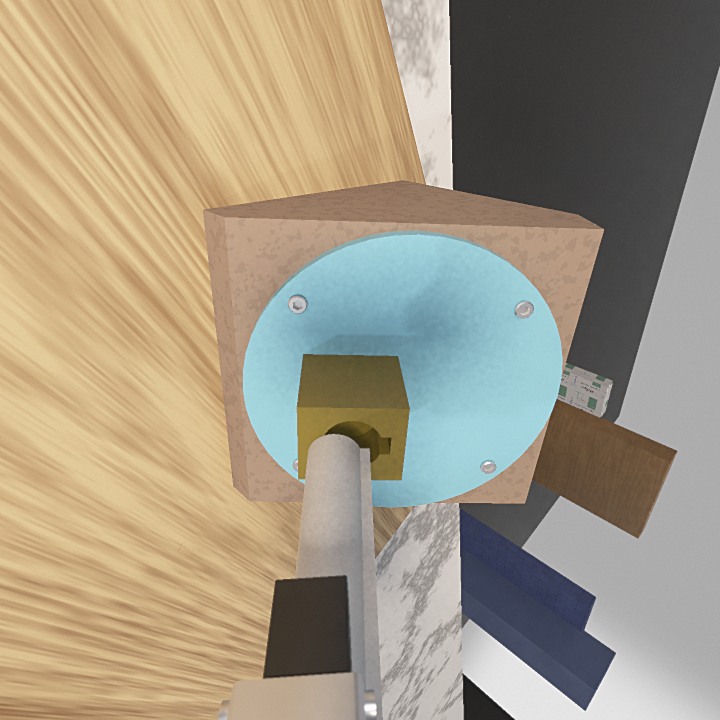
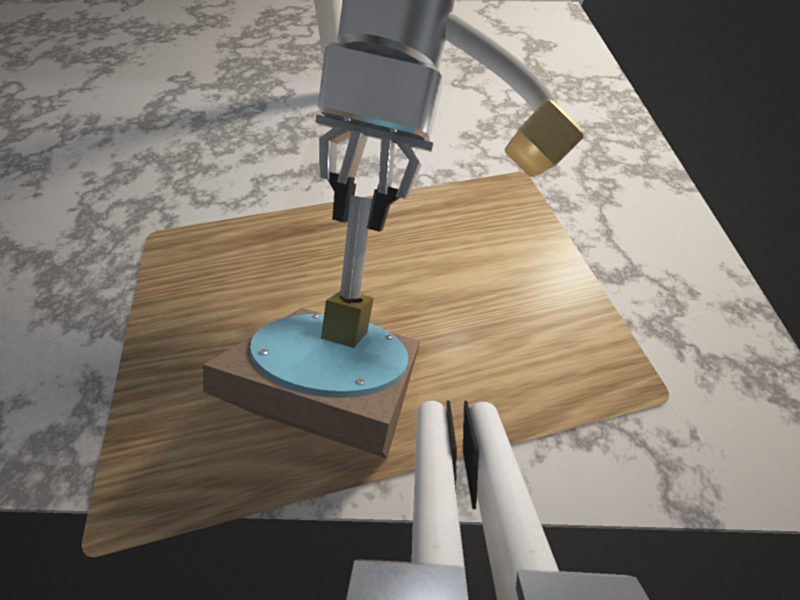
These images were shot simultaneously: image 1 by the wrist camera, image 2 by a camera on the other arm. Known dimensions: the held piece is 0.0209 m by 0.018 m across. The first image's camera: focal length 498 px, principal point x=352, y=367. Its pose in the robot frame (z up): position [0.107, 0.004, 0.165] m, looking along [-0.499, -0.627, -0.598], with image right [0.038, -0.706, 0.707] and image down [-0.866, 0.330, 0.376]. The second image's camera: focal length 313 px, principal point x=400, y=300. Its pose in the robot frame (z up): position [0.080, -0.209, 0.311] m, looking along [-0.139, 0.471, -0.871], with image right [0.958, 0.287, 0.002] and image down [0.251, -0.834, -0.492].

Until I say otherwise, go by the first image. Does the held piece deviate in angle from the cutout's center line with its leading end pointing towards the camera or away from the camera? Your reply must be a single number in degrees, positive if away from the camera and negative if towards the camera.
-3

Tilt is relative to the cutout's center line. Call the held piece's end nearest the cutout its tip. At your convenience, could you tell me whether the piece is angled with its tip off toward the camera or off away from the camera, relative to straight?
Toward

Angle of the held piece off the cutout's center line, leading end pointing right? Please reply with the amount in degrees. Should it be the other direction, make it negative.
1

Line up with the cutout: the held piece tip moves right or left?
right

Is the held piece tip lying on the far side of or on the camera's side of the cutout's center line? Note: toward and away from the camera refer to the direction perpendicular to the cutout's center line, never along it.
far side

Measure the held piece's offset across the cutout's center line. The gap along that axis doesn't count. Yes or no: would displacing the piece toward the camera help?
Yes

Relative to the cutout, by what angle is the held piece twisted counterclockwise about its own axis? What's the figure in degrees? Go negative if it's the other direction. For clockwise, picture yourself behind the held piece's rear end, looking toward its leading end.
4

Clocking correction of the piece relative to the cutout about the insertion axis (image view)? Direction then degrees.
CW 4 deg
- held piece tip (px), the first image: x=334, y=454
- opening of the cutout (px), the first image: x=351, y=445
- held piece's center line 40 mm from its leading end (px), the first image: x=330, y=556
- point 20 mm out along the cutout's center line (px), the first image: x=353, y=487
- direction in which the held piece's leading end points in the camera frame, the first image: [-0.01, -0.54, 0.84]
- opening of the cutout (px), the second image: x=351, y=298
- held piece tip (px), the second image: x=350, y=295
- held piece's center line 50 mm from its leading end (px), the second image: x=356, y=238
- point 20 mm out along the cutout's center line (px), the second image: x=354, y=276
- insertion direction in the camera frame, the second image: [-0.20, 0.93, 0.31]
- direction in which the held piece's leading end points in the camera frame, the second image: [-0.16, 0.95, 0.28]
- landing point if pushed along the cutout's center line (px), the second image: x=349, y=295
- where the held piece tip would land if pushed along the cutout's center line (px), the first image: x=334, y=453

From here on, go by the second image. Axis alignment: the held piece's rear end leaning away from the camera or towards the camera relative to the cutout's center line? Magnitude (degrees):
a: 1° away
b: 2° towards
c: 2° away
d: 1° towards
c

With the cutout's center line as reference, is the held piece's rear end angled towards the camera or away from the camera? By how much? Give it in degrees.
away, 2°

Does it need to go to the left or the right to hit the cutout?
right

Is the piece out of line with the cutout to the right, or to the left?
left
